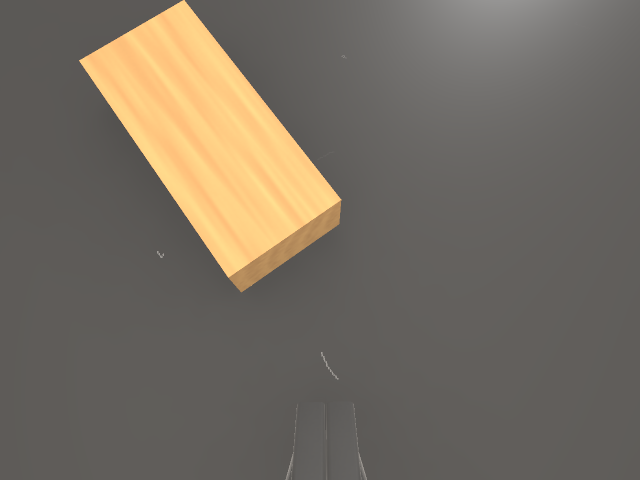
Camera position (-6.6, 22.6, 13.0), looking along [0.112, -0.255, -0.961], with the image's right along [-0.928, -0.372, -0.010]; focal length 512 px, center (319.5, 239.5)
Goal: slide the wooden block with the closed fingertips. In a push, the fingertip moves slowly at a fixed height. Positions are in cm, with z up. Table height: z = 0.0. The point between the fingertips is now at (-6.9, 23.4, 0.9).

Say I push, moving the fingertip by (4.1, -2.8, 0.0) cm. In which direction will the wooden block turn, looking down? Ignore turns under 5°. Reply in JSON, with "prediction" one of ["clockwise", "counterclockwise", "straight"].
{"prediction": "clockwise"}

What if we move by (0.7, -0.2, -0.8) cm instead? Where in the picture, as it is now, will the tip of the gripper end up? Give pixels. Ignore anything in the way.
(301, 403)

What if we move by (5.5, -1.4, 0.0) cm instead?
(134, 277)
